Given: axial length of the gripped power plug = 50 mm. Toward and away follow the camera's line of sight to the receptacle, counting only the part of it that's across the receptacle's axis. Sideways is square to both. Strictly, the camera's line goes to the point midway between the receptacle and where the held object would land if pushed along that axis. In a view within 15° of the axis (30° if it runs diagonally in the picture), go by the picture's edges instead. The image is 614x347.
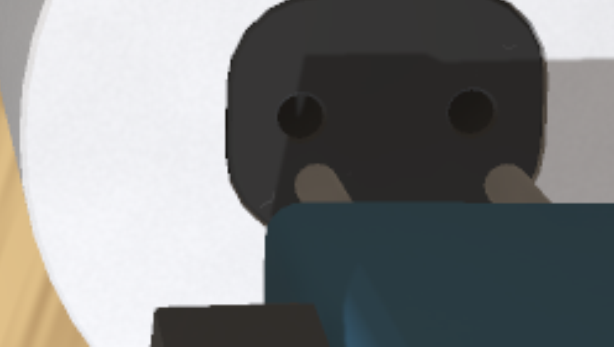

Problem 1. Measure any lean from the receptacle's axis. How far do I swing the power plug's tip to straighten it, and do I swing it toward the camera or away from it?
2°, toward the camera
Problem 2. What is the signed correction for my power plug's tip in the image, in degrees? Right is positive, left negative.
-2°
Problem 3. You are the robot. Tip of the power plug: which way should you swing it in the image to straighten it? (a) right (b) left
b
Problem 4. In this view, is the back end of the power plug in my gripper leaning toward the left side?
Yes
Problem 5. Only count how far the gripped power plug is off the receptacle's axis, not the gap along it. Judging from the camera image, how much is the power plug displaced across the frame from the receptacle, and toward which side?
2.6 mm toward the left
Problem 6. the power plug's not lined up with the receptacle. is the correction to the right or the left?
to the right
